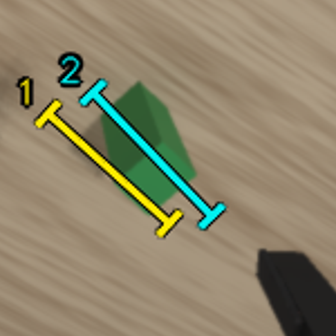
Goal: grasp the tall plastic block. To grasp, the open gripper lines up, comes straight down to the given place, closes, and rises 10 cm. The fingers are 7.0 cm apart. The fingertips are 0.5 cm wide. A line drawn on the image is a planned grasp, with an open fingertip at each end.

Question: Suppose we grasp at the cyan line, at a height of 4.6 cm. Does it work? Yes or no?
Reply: Yes
